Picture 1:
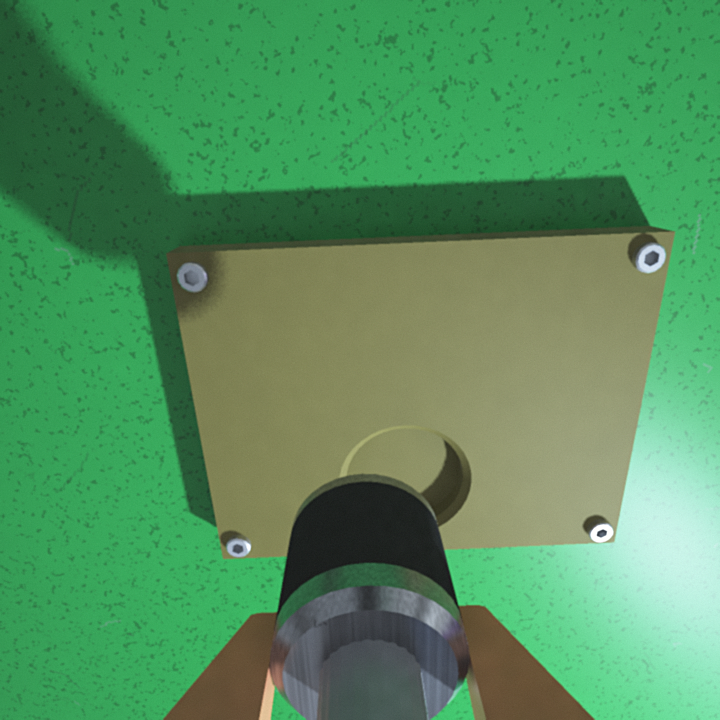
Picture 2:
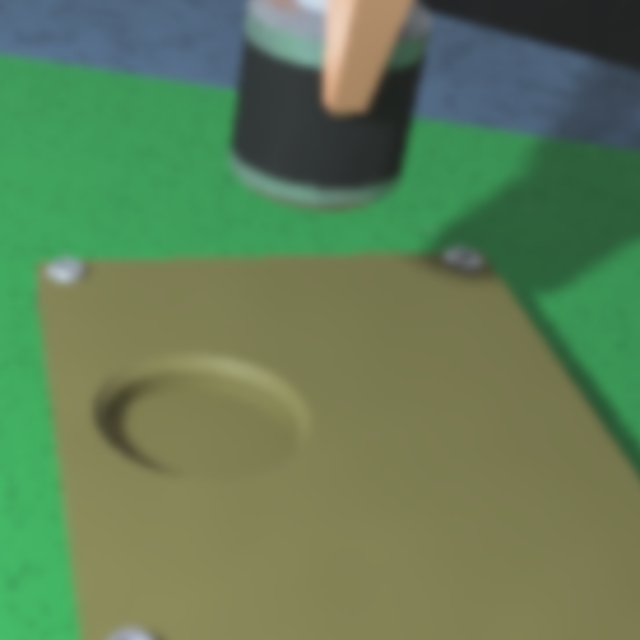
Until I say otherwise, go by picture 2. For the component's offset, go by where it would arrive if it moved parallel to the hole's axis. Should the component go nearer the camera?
Yes
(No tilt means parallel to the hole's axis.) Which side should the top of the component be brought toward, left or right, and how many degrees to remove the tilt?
Left, 3°
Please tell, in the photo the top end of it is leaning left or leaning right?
right
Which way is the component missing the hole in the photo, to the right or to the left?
It's missing it to the right.
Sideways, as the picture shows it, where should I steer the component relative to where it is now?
Further left
